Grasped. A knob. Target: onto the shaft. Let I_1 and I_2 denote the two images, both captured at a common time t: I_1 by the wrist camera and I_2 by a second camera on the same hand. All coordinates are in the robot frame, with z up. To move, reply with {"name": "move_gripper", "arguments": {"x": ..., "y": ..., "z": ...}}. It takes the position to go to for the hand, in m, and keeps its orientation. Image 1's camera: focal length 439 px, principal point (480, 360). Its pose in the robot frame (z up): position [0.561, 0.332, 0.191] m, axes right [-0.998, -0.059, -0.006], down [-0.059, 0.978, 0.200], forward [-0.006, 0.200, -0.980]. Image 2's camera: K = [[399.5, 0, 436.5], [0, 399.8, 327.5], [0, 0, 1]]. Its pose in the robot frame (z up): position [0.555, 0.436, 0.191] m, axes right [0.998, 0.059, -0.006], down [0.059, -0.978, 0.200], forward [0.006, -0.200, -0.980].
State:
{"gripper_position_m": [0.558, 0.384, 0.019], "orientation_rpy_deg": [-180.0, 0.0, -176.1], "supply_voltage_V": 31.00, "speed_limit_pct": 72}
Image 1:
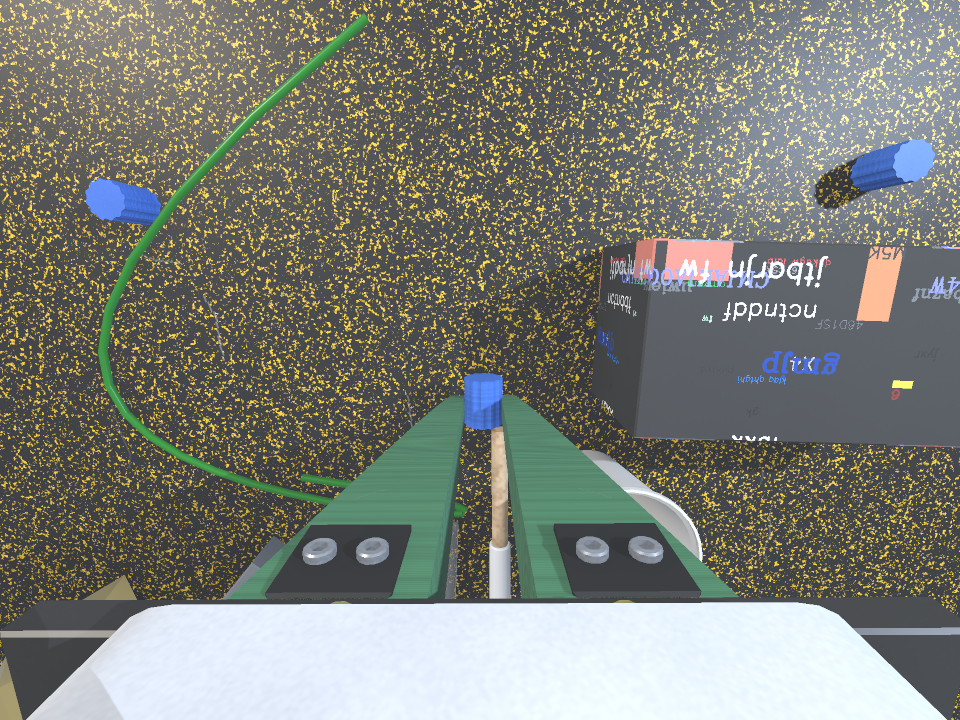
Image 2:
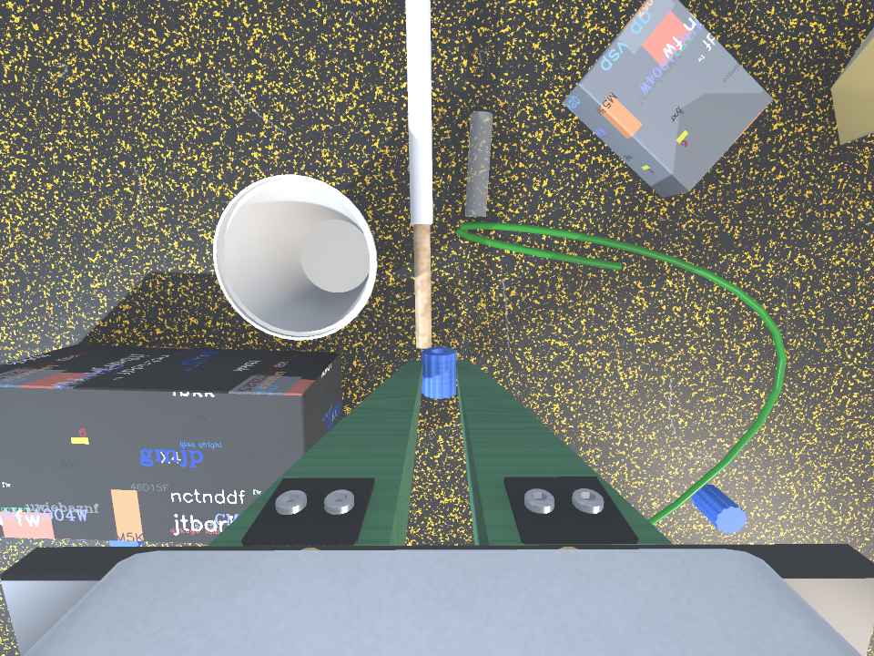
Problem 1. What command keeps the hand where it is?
{"name": "move_gripper", "arguments": {"x": 0.558, "y": 0.384, "z": 0.019}}
